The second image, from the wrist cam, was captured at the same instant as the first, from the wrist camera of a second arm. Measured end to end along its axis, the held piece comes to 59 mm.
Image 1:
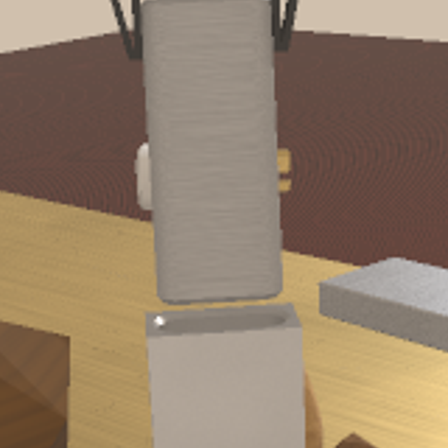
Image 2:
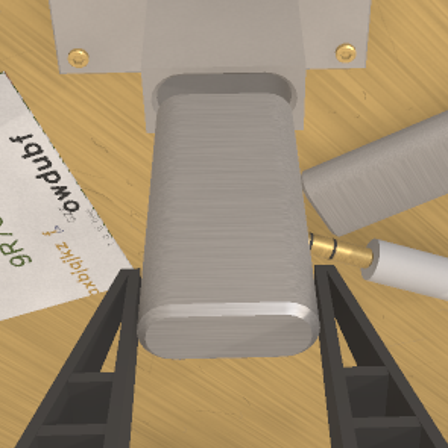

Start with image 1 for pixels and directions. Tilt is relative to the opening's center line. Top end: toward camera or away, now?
away
